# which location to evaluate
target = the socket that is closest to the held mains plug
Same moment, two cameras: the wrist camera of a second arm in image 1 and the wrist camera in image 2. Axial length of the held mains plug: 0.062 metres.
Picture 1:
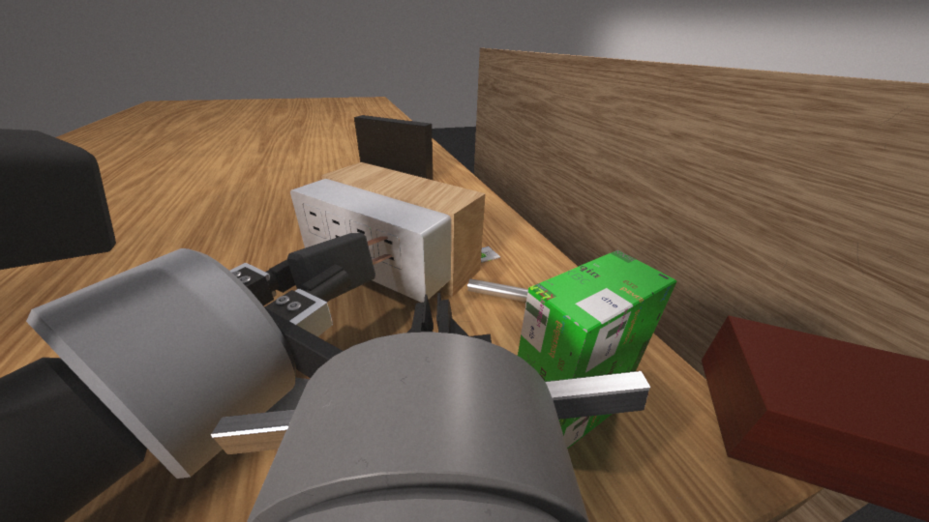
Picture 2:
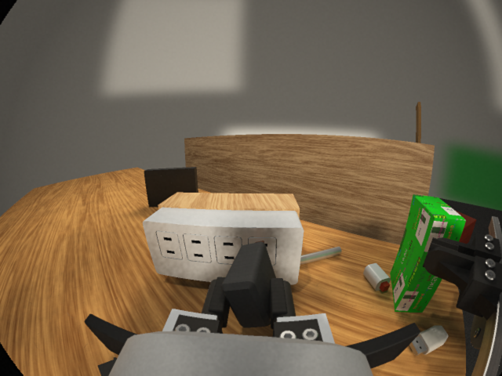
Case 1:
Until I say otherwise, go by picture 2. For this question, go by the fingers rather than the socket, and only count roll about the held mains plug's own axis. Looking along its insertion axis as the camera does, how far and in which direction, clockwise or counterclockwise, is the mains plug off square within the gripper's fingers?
It's 16° counterclockwise off square in the fingers.

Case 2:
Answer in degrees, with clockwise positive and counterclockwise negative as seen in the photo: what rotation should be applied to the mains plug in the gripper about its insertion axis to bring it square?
+16°

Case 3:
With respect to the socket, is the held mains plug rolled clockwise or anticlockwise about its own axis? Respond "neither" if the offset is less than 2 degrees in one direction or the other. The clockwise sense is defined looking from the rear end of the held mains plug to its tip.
anticlockwise

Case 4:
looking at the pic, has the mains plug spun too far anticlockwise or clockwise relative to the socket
anticlockwise

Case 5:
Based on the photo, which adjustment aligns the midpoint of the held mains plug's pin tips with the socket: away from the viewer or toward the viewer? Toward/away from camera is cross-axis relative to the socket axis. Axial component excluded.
away

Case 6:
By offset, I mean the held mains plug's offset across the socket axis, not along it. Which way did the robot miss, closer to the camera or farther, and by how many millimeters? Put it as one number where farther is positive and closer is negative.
-3.6 mm

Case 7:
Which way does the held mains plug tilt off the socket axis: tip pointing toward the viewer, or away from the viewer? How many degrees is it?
5 degrees away
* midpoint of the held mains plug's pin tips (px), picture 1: (387, 246)
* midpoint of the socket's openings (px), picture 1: (388, 249)
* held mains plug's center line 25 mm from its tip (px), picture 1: (356, 258)
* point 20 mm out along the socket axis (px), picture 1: (367, 263)
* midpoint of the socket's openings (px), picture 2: (262, 252)
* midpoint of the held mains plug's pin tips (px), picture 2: (262, 249)
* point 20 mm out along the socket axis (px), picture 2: (261, 268)
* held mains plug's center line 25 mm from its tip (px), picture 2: (257, 267)
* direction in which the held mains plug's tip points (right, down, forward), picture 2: [0.12, -0.14, 0.98]
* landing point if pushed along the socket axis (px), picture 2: (262, 248)
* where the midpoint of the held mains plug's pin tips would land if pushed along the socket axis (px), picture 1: (388, 245)

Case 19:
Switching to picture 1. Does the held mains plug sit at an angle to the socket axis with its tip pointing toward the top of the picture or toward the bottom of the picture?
down
